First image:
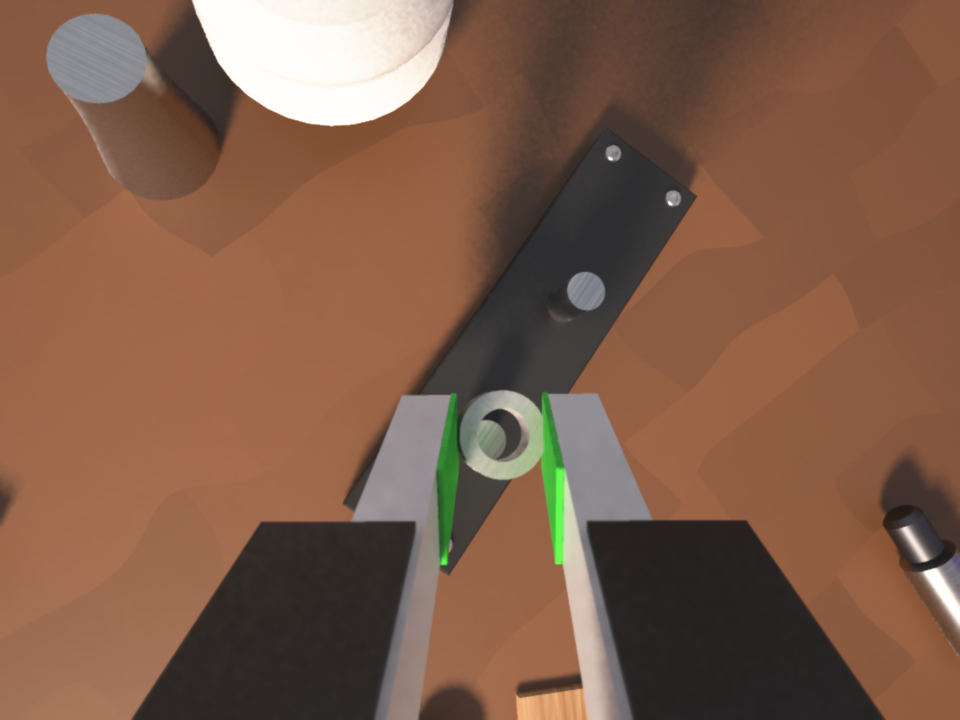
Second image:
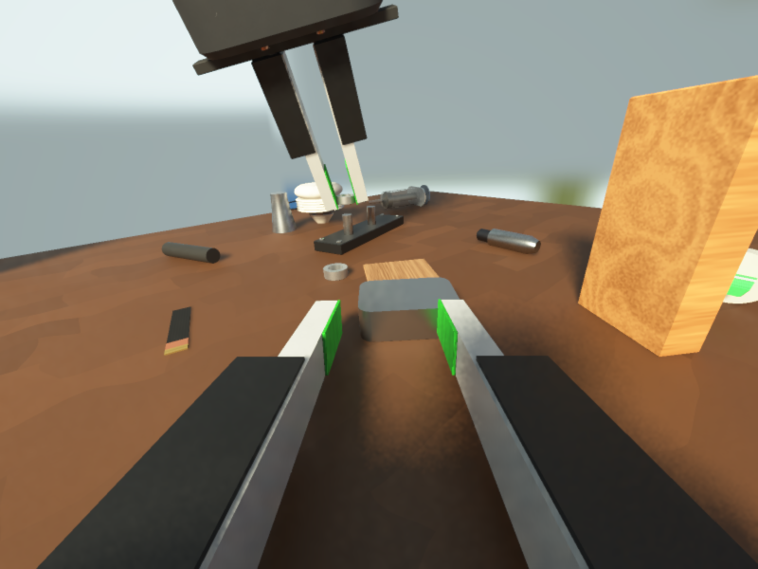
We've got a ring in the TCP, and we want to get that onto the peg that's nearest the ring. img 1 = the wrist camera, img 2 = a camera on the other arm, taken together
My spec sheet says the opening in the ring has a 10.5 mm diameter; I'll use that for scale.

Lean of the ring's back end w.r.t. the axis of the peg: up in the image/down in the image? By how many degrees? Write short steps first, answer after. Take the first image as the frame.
Leading end at [496, 433]
10 mm back along its center line: [507, 435]
If it were straight, that would be at [506, 434]
The difference has a component of 1.2 px down in the image
At about 5.27 px/mm, that's 1.2 / 5.27 = 0.2 mm
Its back end leans asin(0.2 / 10) = 1° that way, so its leading end points up in the image
So: Down, 1°
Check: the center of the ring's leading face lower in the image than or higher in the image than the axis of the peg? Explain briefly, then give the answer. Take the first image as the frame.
Leading end at [496, 433], peg at [486, 440]
Gap along the axis ≈ 10.4 mm
Pushed straight on, it lands at [487, 432]
Its miss has a component of 7.7 px up in the image
Scale that way ≈ 4.57 px/mm
Offset = 7.7 / 4.57 = 1.7 mm
So: Higher
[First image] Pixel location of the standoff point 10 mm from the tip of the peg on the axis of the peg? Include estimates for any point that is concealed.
[494, 441]
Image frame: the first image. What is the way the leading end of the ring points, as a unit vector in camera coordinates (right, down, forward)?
[-0.17, 0.07, 0.98]
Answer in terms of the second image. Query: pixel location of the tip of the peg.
[346, 214]
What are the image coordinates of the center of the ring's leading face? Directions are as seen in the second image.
[346, 202]
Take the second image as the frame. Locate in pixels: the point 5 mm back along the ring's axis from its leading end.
[345, 197]
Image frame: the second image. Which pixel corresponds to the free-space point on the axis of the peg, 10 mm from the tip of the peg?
[345, 203]
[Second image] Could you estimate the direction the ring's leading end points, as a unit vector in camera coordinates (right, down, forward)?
[0.03, 0.90, 0.44]
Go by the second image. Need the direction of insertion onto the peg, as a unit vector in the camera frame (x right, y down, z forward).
[0.05, 0.91, 0.42]
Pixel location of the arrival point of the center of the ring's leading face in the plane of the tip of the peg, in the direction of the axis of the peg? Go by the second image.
[347, 214]
